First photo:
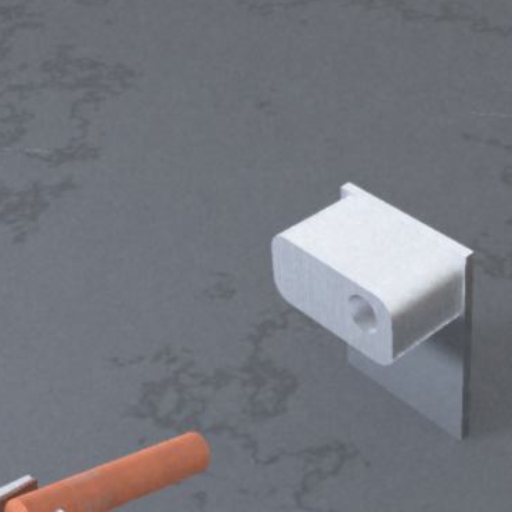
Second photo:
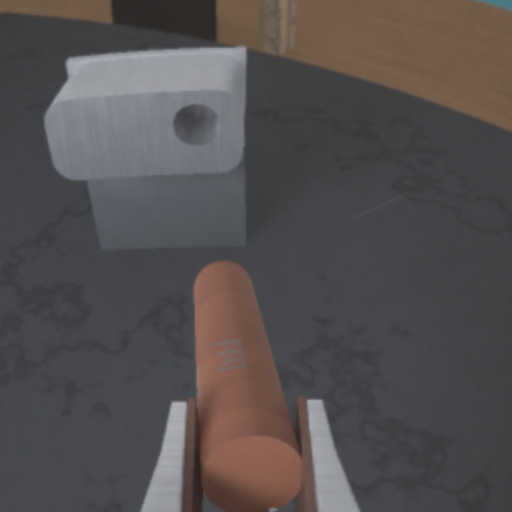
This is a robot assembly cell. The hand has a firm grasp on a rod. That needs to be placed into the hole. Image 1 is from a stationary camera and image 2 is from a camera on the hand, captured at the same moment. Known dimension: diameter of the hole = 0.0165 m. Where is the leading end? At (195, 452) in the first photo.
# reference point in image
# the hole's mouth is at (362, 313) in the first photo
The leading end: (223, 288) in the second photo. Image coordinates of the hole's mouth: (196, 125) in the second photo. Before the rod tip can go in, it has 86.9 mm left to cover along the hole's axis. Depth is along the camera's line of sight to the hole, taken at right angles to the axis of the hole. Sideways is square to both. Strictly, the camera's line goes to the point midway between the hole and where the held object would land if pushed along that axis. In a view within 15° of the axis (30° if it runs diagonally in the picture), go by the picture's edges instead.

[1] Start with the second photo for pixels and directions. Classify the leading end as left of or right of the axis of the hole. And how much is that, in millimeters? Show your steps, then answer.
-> Leading end at (223, 288), hole at (196, 125)
Gap along the axis ≈ 86.9 mm
Pushed straight in, it lands at (229, 123)
Its miss has a component of 32.9 px right
Scale that way ≈ 2.89 px/mm
Offset = 32.9 / 2.89 = 11.4 mm
=> Right, 11.4 mm

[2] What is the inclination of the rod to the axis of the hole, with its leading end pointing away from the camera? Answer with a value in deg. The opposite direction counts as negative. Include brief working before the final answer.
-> If it were straight, the rod would be seen about 42° from end-on
It's seen about 21° from end-on
Its tail end leans 42 - 21 = 21° toward the camera, so its leading end points away from the camera
=> +21

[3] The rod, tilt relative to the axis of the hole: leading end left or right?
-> Left

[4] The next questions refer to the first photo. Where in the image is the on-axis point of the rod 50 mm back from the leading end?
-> (68, 502)

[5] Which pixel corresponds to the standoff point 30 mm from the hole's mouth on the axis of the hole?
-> (303, 352)

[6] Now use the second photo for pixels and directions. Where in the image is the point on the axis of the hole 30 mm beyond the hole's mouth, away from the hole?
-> (190, 166)

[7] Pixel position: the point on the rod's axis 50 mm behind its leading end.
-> (241, 406)

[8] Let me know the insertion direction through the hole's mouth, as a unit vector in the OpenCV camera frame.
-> [-0.05, -0.77, 0.63]

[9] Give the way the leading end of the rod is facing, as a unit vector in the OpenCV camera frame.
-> [-0.14, -0.50, 0.86]

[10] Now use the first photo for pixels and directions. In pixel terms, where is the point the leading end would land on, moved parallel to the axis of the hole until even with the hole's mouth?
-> (383, 326)

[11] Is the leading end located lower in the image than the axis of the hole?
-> Yes

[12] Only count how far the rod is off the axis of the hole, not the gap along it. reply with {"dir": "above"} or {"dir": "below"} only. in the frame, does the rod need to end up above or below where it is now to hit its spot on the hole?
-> {"dir": "above"}

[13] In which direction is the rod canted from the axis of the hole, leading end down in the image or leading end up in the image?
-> Down

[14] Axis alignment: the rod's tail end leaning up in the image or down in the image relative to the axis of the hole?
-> Up
